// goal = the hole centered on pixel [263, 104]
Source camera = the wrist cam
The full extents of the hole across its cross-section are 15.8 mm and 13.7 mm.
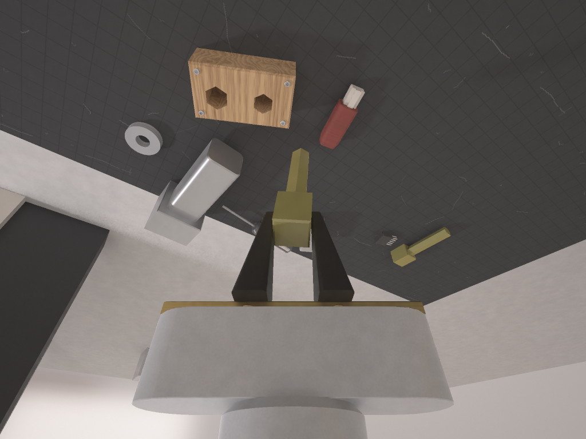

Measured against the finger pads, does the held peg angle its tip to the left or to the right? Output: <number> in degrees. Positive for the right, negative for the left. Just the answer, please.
5

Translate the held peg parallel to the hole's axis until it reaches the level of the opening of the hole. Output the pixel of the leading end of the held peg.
(299, 126)

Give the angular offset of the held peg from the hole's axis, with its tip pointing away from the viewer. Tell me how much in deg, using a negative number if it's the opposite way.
6

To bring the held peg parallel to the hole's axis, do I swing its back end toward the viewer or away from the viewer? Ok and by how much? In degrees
away, 6°

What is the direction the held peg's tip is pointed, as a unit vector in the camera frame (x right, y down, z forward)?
[0.08, -0.66, 0.75]

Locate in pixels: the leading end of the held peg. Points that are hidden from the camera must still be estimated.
(300, 156)

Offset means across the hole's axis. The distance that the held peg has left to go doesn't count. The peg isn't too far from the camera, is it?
Yes, it is.

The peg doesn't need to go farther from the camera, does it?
No, it doesn't.

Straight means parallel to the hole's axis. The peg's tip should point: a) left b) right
a

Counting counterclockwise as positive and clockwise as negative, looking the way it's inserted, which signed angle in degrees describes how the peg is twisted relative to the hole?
8°

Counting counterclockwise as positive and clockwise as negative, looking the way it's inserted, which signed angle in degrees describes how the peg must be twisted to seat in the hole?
-8°

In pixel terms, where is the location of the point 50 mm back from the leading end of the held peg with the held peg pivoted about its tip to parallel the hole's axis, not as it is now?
(302, 205)

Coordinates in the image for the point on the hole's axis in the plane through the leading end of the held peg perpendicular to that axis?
(258, 133)

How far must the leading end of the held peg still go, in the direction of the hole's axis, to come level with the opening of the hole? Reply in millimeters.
40.9 mm

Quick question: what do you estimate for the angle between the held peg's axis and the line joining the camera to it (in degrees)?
29°
